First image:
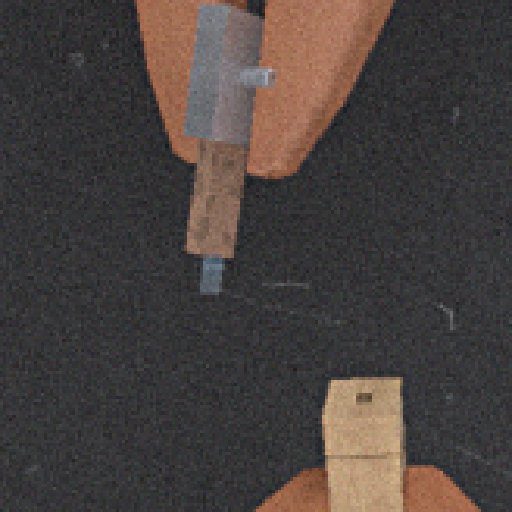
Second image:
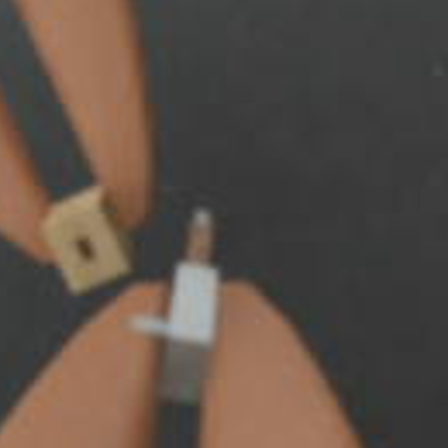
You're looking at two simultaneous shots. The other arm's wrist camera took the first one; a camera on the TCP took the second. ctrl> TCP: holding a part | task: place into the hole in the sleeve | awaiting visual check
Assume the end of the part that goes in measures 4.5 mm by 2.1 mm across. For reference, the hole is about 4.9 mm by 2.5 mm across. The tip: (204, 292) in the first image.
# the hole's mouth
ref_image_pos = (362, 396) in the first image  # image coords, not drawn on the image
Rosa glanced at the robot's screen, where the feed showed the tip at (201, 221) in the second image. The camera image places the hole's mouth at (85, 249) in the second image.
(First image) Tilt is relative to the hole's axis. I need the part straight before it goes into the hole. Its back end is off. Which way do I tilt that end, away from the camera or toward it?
Toward the camera.
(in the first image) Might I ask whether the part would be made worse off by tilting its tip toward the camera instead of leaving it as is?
Yes
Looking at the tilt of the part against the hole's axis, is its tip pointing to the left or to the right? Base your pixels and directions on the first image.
Left
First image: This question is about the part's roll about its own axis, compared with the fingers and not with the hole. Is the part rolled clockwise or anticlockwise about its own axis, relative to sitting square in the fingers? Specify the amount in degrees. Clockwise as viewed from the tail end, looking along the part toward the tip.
Hard to tell from this view: somewhere between 43° clockwise and 5° clockwise. I'd look again from closer, or from another side.
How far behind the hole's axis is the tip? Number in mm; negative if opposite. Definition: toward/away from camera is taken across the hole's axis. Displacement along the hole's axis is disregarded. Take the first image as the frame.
4.7
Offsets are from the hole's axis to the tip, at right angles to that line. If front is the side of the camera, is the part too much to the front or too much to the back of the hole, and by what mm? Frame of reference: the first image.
Too much to the back, 4.7 mm.
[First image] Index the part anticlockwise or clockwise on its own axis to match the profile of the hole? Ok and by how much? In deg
Hard to tell from this view: probably between 12° anticlockwise and 50° anticlockwise. A closer look or another angle would help.
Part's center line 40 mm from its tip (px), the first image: (238, 36)
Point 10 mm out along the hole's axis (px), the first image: (358, 342)
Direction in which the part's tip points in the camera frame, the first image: [-0.17, 0.96, 0.23]
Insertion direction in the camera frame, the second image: [-0.02, -0.24, 0.97]
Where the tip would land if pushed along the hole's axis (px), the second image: (196, 200)
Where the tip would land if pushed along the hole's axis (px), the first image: (221, 401)
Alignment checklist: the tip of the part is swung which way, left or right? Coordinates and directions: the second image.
right
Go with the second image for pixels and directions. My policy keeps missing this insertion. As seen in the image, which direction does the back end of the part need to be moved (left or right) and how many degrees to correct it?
Right, 6 degrees
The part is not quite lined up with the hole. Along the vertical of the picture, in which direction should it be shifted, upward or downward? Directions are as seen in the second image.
Downward
